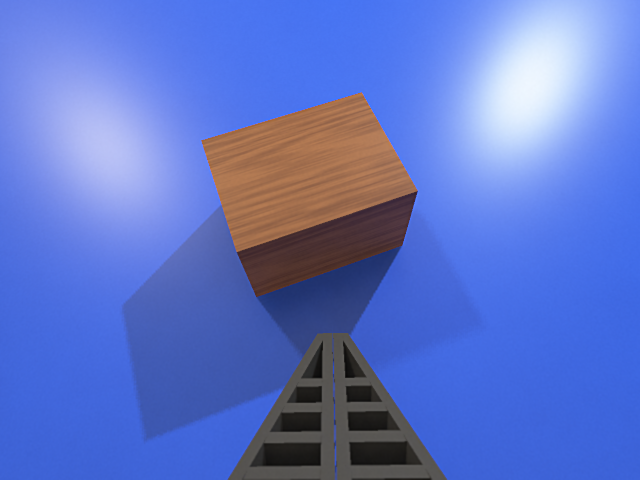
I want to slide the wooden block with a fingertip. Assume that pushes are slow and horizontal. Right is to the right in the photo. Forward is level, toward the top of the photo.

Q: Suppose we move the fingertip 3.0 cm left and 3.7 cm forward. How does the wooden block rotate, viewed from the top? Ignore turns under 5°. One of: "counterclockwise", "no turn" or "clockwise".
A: clockwise
